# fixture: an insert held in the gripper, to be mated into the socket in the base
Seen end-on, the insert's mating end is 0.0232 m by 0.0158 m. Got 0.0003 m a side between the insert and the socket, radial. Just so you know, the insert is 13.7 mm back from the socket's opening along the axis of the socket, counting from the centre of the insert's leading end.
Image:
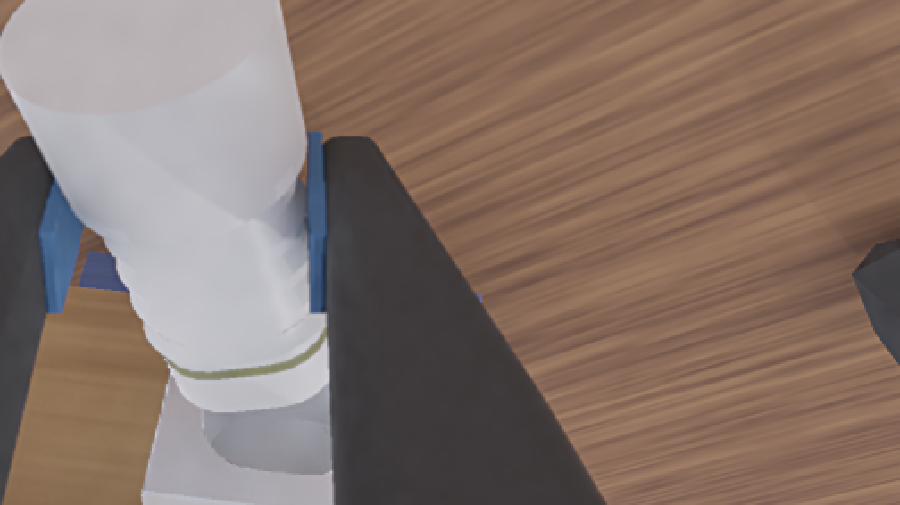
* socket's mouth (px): (284, 420)
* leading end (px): (258, 363)
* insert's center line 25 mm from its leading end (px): (216, 246)
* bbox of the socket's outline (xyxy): [203, 370, 365, 473]
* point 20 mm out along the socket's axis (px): (284, 339)
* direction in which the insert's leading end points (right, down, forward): [0.20, 0.68, 0.71]
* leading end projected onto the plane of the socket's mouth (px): (259, 418)
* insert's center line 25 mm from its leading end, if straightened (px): (256, 248)

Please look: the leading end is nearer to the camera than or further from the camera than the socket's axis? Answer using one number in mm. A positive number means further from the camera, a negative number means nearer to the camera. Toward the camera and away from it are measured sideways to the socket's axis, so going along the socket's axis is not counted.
0.4

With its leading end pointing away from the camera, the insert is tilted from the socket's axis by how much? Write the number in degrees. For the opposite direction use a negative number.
-2

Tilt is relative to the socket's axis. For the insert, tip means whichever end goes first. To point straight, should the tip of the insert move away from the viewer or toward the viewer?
away

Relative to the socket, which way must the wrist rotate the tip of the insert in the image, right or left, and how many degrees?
Left, 12 degrees

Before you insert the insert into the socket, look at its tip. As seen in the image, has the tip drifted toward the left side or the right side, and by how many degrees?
The right side, 12 degrees

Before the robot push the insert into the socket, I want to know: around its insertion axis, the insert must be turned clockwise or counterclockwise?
Clockwise

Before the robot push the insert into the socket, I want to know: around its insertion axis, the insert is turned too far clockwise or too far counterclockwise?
Too far counterclockwise

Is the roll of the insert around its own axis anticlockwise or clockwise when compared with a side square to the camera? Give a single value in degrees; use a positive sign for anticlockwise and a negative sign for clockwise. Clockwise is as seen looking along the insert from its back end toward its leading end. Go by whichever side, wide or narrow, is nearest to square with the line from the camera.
-17
